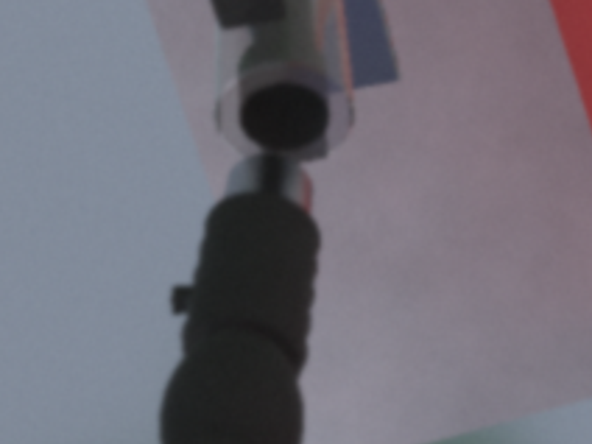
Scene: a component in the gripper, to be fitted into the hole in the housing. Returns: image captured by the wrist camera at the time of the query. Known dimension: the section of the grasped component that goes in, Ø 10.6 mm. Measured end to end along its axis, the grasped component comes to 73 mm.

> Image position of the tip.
(270, 184)
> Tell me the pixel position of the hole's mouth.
(284, 117)
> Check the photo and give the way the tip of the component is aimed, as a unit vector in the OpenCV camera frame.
[0.19, -0.51, 0.84]
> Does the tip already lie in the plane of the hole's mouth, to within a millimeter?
yes
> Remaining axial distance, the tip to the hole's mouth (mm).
0.9 mm
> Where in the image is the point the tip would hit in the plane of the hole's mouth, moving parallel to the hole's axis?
(270, 179)
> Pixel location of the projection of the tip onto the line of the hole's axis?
(284, 122)
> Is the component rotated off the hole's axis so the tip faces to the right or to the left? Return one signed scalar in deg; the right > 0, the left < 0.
+8
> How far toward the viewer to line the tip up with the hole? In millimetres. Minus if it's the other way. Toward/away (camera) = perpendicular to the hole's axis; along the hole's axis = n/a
+10.2
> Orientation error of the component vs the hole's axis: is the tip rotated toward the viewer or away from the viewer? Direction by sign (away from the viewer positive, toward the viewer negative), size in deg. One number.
+3
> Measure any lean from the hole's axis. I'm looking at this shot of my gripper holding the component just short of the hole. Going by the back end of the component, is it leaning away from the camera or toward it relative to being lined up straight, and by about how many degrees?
Toward the camera, 3°
